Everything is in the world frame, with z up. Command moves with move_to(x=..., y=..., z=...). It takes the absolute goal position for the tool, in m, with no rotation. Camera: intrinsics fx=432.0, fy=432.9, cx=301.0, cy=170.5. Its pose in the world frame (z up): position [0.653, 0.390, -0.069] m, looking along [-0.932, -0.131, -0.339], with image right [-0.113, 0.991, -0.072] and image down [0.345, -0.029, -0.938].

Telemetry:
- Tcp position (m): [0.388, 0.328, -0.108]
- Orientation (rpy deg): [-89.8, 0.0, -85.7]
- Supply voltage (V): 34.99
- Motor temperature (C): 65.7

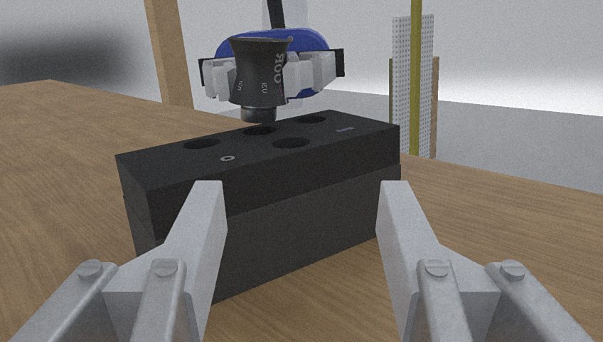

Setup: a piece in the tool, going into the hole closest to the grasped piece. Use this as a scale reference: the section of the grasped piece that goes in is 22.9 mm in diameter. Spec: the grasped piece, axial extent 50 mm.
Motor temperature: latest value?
65.7 C
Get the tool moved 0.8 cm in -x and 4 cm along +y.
move_to(x=0.380, y=0.368, z=-0.108)
